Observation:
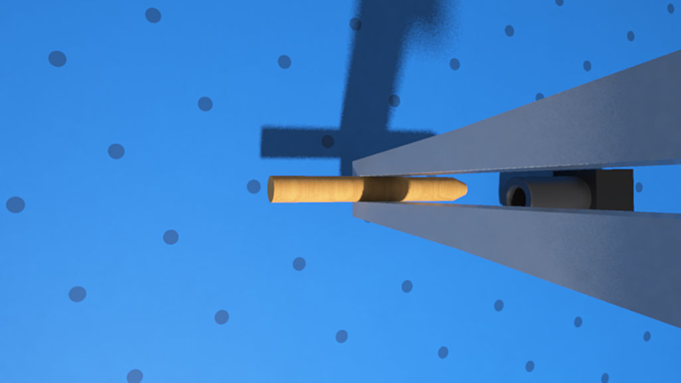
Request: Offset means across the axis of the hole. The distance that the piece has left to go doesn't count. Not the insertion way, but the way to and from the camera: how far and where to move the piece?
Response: 9.8 mm farther from the camera
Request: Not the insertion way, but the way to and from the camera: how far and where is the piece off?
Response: 9.8 mm too close to the camera
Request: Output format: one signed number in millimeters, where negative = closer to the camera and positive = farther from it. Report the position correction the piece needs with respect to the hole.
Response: 9.8
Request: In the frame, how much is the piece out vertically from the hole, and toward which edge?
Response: 4.4 mm, toward the top edge
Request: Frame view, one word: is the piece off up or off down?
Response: up
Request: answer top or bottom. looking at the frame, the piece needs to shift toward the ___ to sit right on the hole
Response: bottom
